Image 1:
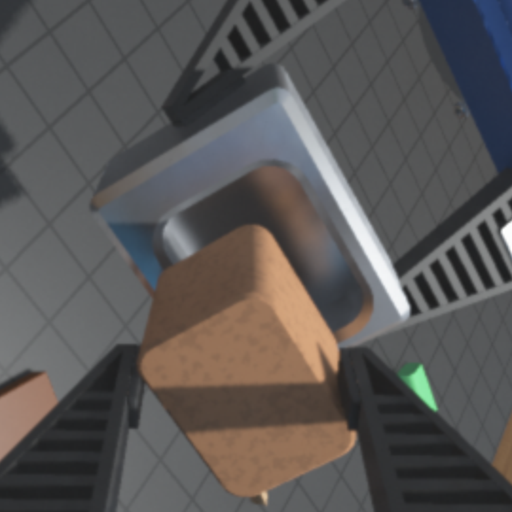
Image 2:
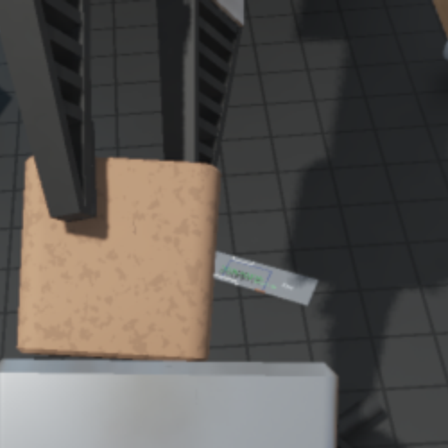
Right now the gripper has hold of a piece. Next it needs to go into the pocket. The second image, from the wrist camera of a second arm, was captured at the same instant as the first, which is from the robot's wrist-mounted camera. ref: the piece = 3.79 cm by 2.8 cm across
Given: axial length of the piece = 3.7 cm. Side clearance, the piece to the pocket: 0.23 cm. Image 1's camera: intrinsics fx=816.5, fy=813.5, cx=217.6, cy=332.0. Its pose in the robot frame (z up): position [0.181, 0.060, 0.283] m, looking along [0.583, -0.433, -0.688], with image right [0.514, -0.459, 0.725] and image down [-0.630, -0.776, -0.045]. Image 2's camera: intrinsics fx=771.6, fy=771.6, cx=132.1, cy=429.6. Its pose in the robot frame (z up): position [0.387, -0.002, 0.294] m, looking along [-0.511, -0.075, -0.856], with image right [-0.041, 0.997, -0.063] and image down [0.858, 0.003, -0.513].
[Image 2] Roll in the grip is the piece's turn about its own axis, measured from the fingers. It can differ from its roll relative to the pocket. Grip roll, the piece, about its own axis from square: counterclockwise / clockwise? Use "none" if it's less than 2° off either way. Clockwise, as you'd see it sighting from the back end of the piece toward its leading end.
Counterclockwise
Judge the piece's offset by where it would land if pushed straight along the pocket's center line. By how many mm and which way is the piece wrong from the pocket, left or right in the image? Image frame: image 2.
6.1 mm left
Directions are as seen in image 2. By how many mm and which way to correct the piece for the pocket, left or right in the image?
6.1 mm right
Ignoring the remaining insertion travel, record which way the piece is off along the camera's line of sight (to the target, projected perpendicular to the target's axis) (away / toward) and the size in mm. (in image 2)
Away, 8.0 mm
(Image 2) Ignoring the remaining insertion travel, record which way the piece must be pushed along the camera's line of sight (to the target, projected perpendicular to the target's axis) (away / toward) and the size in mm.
Toward, 8.0 mm
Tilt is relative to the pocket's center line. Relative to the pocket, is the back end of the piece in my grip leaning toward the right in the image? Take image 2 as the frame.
Yes
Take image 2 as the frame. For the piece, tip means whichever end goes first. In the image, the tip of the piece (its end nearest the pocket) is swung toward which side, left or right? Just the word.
left
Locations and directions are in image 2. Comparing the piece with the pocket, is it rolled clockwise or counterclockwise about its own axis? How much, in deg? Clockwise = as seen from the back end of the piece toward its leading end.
0°
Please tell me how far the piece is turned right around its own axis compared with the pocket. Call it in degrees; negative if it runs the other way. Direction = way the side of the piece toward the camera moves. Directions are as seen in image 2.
0
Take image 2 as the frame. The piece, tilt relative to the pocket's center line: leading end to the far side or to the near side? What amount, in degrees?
1° to the far side
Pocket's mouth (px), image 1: [265, 275]
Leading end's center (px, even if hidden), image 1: [247, 316]
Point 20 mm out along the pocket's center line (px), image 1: [268, 318]
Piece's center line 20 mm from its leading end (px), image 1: [248, 358]
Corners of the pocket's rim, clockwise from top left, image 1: [148, 233], [283, 155], [376, 316], [249, 379]
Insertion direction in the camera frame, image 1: [0.02, -0.48, 0.88]
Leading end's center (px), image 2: [114, 358]
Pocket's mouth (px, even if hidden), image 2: [144, 363]
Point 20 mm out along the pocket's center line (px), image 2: [145, 261]
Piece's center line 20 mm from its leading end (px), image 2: [119, 261]
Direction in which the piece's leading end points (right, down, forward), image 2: [-0.06, 1.00, 0.08]
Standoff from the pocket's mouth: 1.1 mm
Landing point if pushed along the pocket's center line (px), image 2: [114, 363]
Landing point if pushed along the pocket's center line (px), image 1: [247, 314]
